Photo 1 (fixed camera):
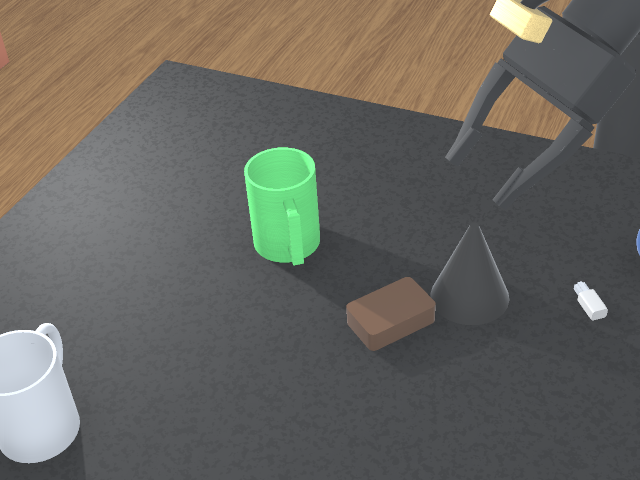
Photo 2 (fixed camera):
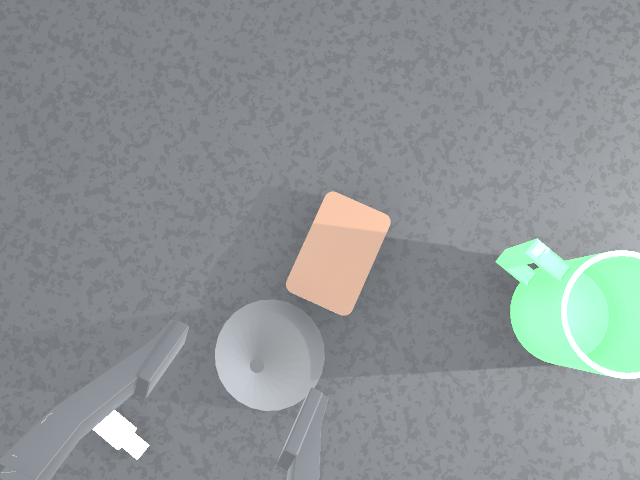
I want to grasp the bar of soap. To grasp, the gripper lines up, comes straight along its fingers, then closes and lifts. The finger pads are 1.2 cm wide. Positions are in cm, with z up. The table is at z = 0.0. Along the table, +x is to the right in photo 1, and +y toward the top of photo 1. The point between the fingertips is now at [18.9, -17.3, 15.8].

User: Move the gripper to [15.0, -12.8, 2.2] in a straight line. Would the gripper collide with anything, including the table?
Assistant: Yes
